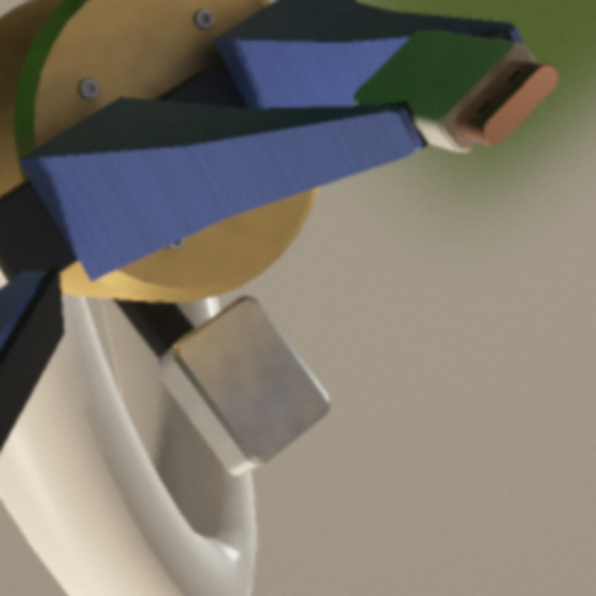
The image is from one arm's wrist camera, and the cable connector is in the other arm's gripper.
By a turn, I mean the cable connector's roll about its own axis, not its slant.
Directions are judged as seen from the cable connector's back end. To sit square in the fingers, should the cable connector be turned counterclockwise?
yes

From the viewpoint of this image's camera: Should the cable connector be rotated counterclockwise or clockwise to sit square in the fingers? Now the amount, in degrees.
clockwise, 15°
